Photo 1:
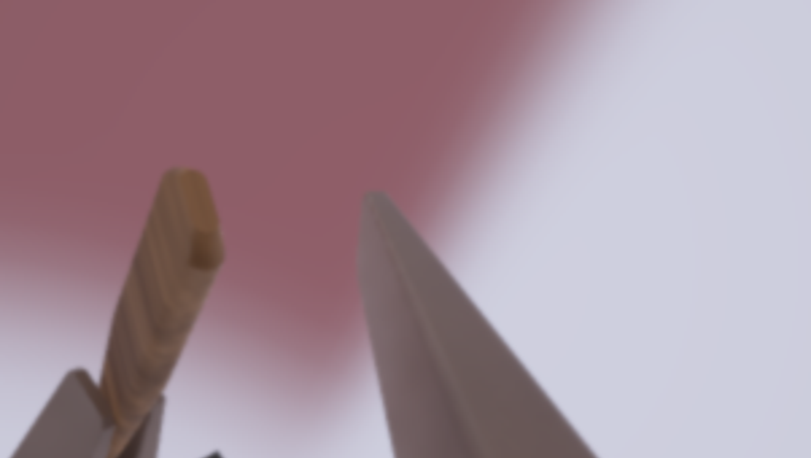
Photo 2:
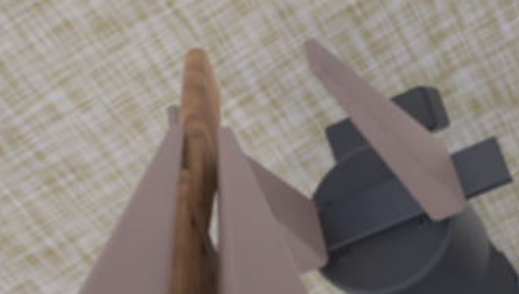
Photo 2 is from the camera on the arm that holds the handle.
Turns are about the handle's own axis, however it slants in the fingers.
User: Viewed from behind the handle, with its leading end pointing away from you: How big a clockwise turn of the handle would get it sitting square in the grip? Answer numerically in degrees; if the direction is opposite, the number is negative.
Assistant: 18.4
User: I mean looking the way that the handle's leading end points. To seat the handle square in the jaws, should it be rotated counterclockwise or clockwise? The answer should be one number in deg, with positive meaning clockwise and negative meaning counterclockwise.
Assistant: 18.4
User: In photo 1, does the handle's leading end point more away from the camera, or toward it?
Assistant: toward
